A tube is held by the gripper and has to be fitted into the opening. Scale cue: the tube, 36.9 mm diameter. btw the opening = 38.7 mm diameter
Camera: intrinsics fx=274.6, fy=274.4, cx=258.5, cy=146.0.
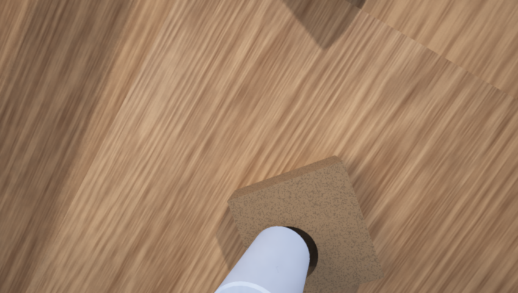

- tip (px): (280, 254)
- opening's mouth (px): (288, 254)
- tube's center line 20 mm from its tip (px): (273, 270)
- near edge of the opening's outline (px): (288, 226)
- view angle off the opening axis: 26.9°
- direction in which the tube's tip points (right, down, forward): [0.28, -0.06, 0.96]
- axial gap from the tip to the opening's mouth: 4.5 mm
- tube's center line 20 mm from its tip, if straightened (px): (279, 271)
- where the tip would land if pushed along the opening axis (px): (280, 251)
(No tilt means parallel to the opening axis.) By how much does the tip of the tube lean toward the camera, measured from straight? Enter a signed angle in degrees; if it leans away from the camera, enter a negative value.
-1.8°
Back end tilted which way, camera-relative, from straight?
Toward the camera.
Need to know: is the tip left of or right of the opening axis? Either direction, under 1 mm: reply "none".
left
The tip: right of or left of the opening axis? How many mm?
5.1 mm left
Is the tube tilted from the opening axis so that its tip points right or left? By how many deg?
10.6° right
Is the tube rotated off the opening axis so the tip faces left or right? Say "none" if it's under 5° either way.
right
